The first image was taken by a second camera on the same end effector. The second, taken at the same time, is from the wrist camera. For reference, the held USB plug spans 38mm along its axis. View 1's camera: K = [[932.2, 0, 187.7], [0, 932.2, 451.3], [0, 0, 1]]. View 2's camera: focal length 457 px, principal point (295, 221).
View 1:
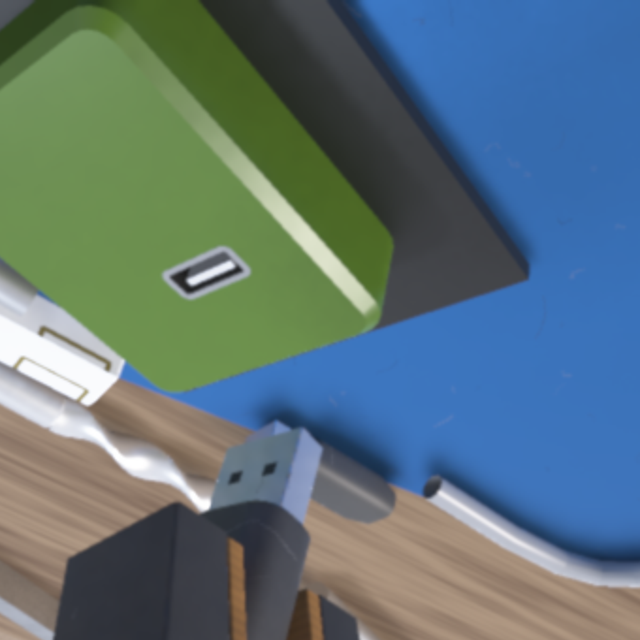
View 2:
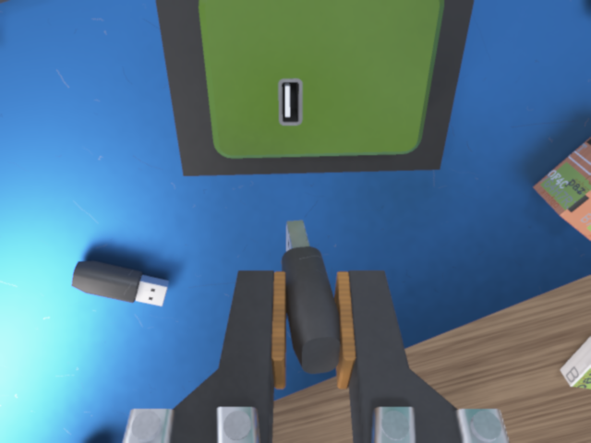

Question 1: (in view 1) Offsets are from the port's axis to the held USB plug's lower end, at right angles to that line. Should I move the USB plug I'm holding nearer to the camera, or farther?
I should move it farther.

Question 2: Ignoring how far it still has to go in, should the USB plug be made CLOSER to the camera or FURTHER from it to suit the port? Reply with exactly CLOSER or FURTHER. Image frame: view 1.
FURTHER

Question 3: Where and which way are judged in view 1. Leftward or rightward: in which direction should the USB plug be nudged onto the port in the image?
Leftward

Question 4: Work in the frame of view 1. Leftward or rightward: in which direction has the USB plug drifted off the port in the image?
Rightward

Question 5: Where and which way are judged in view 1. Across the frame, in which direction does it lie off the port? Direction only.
right

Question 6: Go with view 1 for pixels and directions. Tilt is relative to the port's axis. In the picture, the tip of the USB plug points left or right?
right

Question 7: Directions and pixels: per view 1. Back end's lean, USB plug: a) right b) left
b

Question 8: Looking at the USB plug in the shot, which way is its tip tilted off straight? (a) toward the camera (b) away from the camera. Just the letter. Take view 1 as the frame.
b
